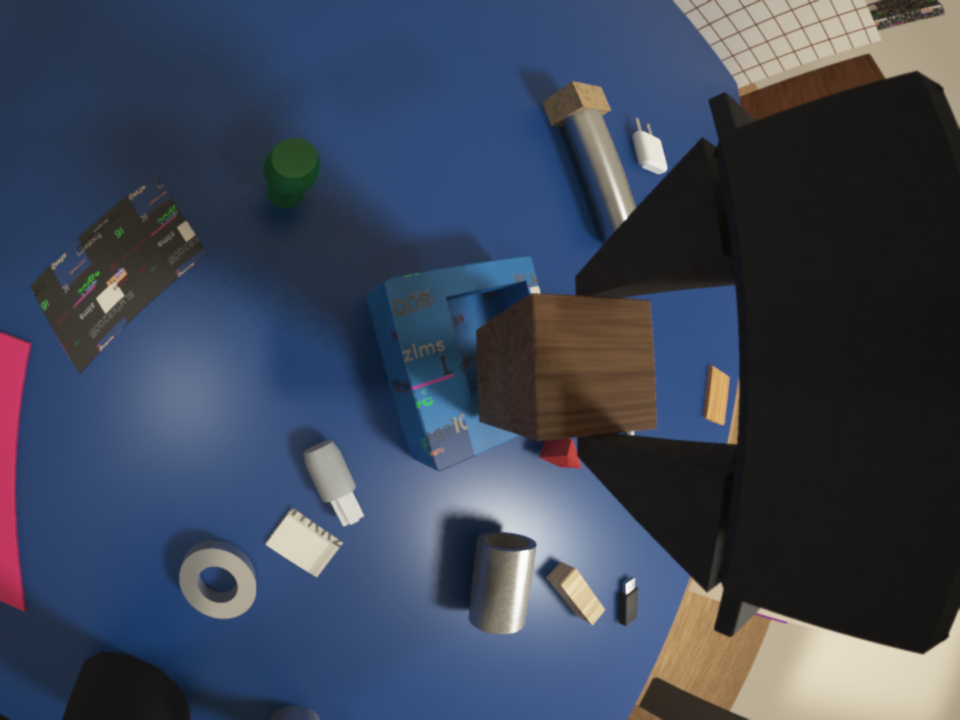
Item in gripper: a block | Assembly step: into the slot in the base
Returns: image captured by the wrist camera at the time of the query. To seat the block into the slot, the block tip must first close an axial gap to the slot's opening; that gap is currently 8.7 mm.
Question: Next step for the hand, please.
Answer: Swing the block's rear end 4° toward the bottom of the picture and 18° further from the camera, pivoting on its leading end. Roll it 15° anticlockwise, as seen from its rear end. Move the block 20.0 mm toward the top of the picture and 4.2 mm nearer to the camera. Then push it straight in.
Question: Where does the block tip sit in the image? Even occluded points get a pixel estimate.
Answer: [520, 374]
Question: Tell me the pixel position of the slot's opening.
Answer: [500, 335]
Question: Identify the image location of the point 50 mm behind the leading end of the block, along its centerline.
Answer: [564, 369]
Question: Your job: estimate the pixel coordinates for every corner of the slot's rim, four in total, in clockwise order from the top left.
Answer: [445, 296], [526, 280], [547, 369], [471, 398]
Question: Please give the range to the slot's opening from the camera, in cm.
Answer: 20.3 cm
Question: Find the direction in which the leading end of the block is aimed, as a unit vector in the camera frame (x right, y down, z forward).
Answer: [-0.24, 0.06, 0.97]
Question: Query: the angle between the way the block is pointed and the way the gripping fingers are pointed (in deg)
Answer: 15°
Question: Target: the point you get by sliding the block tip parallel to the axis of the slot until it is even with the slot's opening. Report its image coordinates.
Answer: [510, 374]
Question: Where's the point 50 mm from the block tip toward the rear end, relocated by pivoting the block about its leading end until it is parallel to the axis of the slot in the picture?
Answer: [596, 373]
